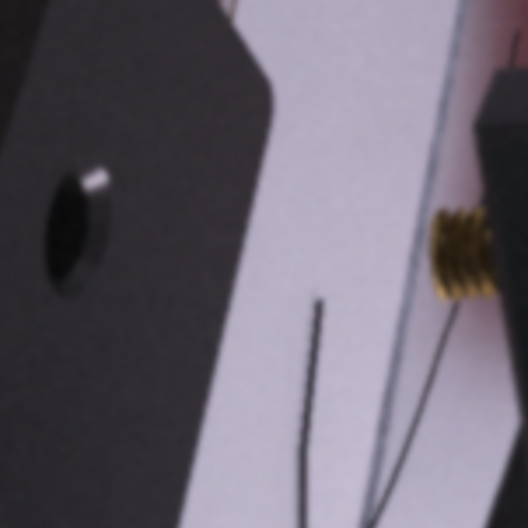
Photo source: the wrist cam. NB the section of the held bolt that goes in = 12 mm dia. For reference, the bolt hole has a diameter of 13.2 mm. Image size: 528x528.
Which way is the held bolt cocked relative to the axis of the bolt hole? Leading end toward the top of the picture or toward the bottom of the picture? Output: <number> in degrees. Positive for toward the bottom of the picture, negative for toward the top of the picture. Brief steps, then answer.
Leading end at (439, 255)
10 mm back along its center line: (519, 249)
If it were straight, that would be at (519, 261)
The difference has a component of 11.9 px toward the top of the picture
At about 8.12 px/mm, that's 11.9 / 8.12 = 1.5 mm
Its back end leans asin(1.5 / 10) = 9° that way, so its leading end points toward the bottom of the picture
Answer: 9

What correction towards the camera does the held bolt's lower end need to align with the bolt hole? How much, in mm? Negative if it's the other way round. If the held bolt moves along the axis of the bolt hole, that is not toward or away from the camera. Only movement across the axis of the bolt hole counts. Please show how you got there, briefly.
Leading end at (439, 255), bolt hole at (79, 228)
Gap along the axis ≈ 43.2 mm
Pushed straight in, it lands at (96, 229)
Its miss has a component of 17.3 px further from the camera
Scale that way ≈ 3.69 px/mm
Offset = 17.3 / 3.69 = 4.7 mm
Answer: 4.7

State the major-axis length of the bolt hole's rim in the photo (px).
110

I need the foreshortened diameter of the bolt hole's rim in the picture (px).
50

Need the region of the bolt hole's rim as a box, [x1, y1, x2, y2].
[52, 173, 104, 282]

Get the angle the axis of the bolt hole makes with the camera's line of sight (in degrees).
65
